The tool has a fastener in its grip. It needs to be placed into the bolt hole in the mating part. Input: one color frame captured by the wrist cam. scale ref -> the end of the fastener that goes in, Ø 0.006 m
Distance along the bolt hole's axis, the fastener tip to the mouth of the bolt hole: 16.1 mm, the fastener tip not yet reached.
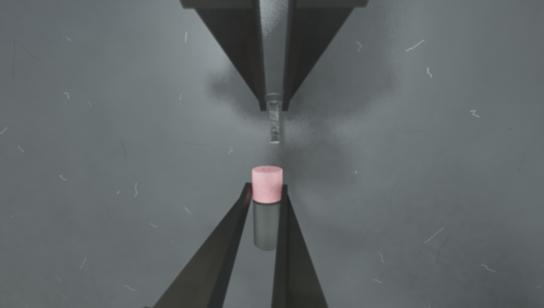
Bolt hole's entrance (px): [267, 169]
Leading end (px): [274, 142]
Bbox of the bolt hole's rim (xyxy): [261, 167, 273, 170]
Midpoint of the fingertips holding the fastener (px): [274, 106]
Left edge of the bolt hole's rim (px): [261, 169]
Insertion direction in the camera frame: [0.00, 0.99, 0.17]
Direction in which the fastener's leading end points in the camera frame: [0.01, 1.00, 0.05]
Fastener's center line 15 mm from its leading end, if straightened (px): [274, 117]
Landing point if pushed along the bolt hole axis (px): [274, 169]

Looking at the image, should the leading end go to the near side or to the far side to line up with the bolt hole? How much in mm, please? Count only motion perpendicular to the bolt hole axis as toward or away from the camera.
Can't tell exactly from this view: probably between 4.0 mm to the near side and 7.0 mm to the far side. A closer look or another angle would help.

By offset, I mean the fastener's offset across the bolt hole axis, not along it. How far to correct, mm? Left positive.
4.4 mm

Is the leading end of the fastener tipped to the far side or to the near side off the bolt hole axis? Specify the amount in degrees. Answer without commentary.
6.6 degrees to the near side
